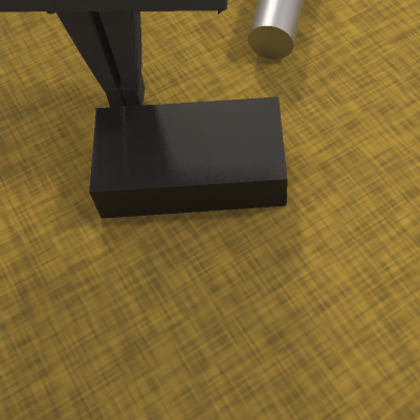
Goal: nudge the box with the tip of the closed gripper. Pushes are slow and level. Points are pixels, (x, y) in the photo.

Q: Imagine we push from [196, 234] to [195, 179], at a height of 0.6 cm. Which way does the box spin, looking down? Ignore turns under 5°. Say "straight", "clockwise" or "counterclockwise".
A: straight
